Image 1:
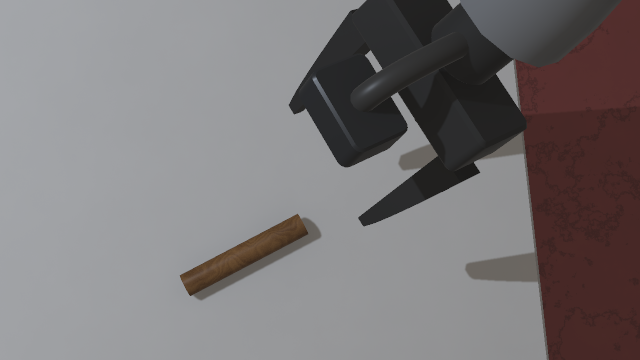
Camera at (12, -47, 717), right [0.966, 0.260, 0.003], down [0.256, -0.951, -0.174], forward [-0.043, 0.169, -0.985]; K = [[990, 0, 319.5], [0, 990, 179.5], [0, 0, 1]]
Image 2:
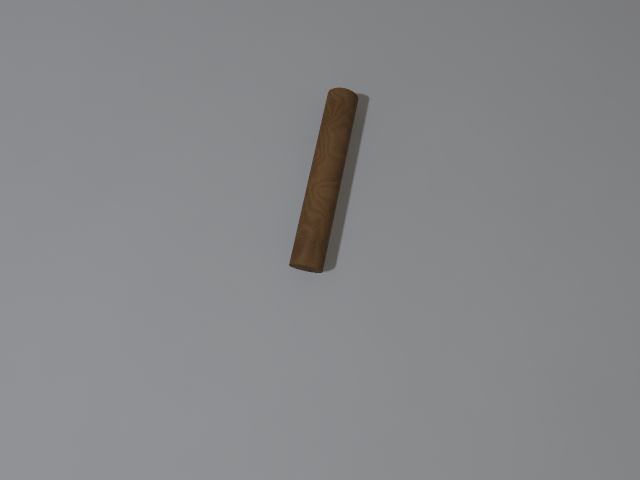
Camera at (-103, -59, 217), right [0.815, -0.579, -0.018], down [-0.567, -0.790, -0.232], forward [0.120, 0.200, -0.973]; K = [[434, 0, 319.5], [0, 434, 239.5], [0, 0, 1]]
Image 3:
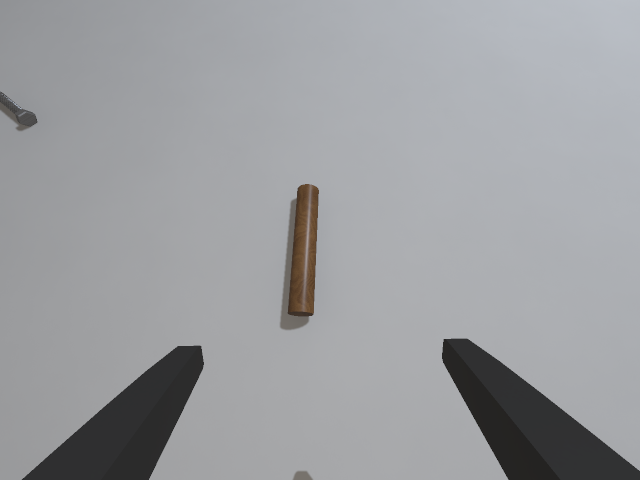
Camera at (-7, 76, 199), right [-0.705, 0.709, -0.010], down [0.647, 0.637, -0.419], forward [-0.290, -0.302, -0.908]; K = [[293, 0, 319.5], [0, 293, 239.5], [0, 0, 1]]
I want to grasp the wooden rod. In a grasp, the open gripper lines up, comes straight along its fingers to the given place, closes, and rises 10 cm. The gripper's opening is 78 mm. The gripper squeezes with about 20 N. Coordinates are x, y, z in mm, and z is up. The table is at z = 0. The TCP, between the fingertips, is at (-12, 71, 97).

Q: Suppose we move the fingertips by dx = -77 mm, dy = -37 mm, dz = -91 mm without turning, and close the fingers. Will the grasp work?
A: No
